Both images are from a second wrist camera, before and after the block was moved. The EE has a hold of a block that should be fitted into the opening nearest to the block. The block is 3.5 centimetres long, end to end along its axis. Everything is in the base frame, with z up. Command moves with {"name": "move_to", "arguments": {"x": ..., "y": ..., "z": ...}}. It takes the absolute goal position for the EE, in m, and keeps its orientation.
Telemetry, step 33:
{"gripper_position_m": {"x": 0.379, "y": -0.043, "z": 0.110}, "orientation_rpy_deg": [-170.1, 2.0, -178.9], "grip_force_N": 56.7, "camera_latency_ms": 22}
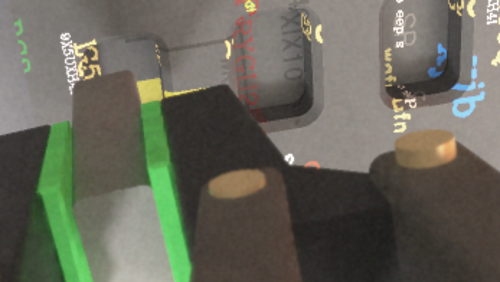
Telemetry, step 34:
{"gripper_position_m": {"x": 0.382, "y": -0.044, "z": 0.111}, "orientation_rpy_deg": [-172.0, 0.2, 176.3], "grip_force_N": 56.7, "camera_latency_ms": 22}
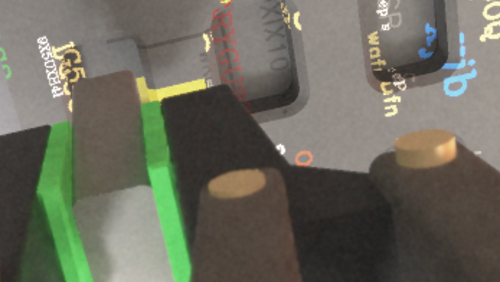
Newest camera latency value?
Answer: 22 ms
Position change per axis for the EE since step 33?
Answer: {"x": 0.003, "y": -0.001, "z": 0.001}
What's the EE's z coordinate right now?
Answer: 0.111 m
